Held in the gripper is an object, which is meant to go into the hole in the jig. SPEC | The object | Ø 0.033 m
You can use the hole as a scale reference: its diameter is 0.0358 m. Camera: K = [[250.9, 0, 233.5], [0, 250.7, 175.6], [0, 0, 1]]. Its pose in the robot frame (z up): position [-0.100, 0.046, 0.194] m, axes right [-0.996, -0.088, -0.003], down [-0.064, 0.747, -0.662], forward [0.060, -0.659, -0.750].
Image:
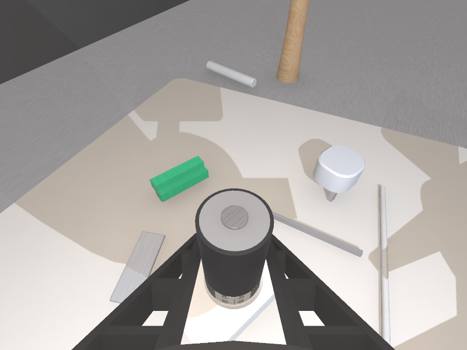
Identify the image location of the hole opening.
(233, 276)

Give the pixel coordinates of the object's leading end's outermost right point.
(260, 274)

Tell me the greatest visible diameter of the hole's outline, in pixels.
55 px

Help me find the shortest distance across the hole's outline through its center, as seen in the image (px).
53 px

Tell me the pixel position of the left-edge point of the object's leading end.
(205, 275)

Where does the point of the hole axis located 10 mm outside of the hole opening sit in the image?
(233, 270)

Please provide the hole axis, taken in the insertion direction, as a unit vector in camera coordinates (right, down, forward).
[0.00, 0.66, 0.75]

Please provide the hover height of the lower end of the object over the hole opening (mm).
18.6 mm

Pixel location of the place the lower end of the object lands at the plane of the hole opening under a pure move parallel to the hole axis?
(232, 285)

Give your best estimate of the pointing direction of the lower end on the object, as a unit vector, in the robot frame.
[0.02, 0.03, -1.00]

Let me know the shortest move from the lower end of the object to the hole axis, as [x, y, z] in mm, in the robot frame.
[0.1, -5.6, 0.0]

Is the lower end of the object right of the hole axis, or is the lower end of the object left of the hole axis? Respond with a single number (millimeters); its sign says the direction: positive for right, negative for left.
-0.5

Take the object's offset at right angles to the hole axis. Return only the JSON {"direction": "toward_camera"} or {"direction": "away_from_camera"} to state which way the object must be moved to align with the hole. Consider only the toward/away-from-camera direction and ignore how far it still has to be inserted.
{"direction": "away_from_camera"}

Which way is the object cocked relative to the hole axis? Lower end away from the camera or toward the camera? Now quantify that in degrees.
toward, 1°

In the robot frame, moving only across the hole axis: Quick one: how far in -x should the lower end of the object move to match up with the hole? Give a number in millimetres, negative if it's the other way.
-0.1

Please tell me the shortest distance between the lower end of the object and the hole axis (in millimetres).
5.6 mm
